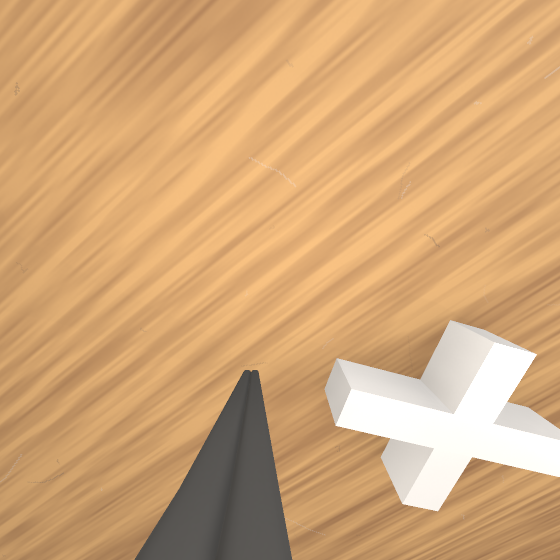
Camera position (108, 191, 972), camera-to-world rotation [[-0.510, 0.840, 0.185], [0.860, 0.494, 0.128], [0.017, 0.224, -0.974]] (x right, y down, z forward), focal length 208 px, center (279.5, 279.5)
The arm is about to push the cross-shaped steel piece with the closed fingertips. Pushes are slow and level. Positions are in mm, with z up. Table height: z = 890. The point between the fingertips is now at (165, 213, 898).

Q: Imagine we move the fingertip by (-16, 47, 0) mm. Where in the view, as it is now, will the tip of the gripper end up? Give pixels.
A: (367, 402)

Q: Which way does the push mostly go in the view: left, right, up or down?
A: right

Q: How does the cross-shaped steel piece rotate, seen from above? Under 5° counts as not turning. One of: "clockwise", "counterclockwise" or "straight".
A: straight

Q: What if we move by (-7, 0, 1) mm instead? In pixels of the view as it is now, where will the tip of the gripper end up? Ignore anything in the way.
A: (260, 370)

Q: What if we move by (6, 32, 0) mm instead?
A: (310, 424)

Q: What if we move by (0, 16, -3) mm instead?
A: (284, 392)

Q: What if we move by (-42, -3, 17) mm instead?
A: (306, 313)
